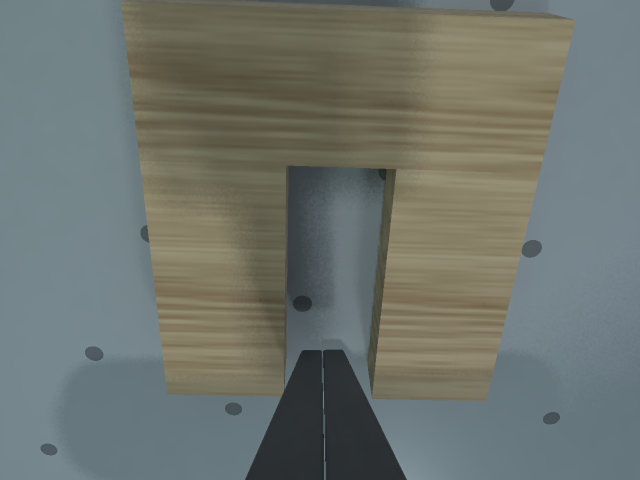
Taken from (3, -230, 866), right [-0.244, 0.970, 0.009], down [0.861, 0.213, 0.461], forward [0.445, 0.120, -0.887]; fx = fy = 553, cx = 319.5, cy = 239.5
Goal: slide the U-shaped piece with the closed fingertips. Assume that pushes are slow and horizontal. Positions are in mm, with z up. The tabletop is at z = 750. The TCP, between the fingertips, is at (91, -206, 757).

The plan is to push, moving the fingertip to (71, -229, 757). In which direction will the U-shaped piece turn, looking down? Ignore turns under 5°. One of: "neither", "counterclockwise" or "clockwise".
clockwise

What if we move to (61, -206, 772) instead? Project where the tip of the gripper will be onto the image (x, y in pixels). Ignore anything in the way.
(359, 298)

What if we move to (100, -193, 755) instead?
(360, 391)
